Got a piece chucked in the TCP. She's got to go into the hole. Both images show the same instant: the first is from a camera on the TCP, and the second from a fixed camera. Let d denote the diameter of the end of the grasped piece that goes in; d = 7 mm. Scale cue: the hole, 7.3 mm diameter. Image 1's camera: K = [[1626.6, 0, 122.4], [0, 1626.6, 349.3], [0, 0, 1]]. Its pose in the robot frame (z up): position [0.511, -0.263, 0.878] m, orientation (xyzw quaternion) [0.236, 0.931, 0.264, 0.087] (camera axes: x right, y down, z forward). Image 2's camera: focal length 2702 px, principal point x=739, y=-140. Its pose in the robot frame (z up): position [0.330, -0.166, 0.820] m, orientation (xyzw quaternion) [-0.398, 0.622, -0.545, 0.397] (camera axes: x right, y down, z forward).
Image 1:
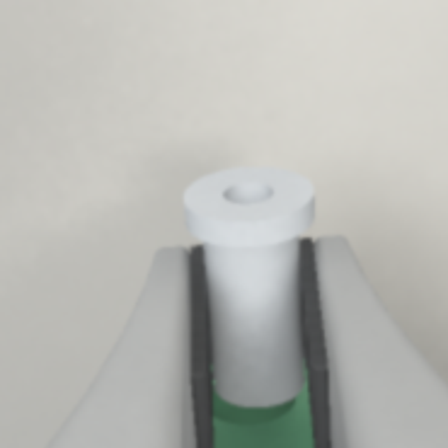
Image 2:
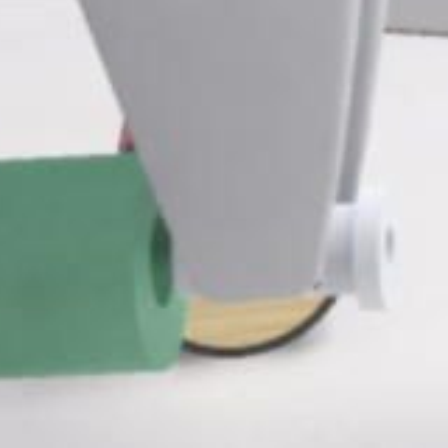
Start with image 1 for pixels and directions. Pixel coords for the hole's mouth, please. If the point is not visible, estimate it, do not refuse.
x=249, y=398
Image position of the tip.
x=259, y=382
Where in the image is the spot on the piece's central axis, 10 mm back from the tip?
x=252, y=268
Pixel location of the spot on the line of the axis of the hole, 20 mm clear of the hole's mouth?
x=234, y=168
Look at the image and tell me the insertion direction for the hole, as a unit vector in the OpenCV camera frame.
[0.09, 0.84, 0.53]
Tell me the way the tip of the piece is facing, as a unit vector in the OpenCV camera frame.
[0.09, 0.86, 0.50]
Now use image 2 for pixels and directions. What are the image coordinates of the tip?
x=183, y=252
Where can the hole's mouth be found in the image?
x=162, y=260
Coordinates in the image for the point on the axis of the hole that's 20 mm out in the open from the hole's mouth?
x=417, y=247
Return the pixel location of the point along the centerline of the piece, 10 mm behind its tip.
x=311, y=250
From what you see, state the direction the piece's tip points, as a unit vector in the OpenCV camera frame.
[-1.00, 0.02, 0.04]
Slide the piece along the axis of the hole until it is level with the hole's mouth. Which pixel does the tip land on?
x=158, y=253
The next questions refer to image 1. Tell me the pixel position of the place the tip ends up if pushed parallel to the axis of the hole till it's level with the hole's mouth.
x=260, y=403
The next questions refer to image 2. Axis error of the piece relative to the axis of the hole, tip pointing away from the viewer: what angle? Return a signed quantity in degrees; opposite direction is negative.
0
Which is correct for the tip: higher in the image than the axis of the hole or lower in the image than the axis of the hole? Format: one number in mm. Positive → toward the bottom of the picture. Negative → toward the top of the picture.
-0.6
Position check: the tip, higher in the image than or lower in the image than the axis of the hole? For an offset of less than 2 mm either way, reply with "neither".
neither
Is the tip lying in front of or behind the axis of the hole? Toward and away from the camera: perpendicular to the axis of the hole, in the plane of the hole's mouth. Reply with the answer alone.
In front
